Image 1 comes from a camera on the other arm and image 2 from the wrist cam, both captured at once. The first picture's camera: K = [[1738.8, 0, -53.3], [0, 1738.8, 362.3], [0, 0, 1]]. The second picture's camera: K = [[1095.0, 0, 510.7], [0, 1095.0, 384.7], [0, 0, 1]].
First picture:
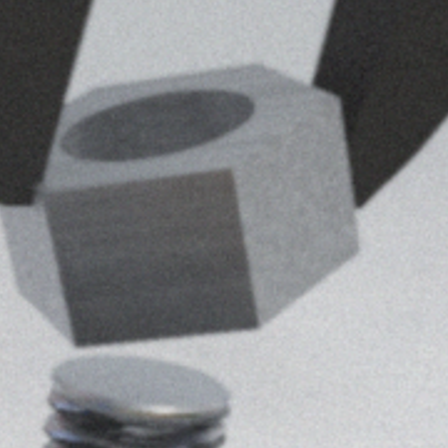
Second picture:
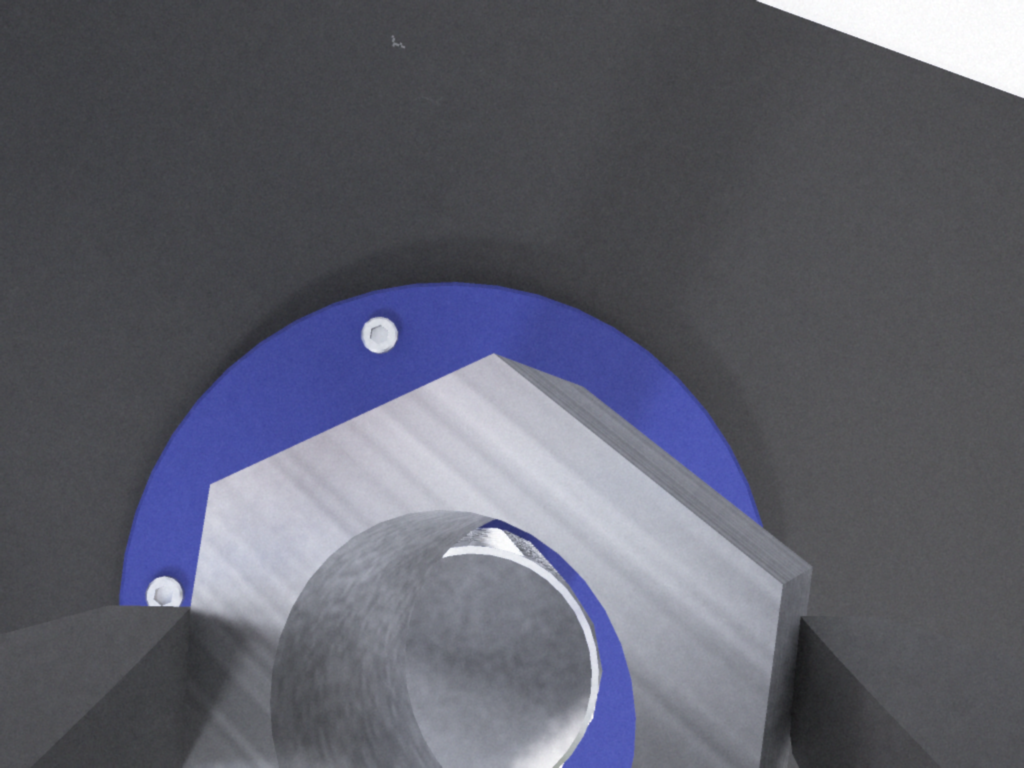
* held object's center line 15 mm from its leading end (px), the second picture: (474, 695)
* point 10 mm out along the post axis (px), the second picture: (469, 693)
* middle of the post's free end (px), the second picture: (472, 674)
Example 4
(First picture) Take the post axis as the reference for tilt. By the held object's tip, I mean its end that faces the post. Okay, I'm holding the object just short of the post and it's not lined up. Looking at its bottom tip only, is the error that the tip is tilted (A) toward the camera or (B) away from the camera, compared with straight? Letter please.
B
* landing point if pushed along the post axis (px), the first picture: (170, 371)
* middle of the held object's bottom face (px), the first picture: (184, 274)
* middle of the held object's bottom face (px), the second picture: (545, 665)
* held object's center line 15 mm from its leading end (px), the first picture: (163, 165)
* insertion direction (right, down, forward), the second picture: [-0.01, 0.11, 0.99]
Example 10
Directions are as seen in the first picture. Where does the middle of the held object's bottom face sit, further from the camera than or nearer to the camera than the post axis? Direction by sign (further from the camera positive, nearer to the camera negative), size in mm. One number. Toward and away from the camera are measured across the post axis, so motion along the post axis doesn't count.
6
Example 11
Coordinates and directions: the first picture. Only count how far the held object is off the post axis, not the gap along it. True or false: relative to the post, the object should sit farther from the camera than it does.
False
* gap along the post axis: 13 mm
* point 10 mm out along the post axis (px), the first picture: (151, 304)
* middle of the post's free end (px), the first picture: (141, 379)
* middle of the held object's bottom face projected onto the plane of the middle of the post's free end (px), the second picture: (539, 644)
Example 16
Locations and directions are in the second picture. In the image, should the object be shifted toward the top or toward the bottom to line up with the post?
Toward the bottom
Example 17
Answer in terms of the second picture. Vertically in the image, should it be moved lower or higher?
Lower
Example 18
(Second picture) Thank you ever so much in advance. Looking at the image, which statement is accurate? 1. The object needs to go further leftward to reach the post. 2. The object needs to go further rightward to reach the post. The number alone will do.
1
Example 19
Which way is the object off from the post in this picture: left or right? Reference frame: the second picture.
right
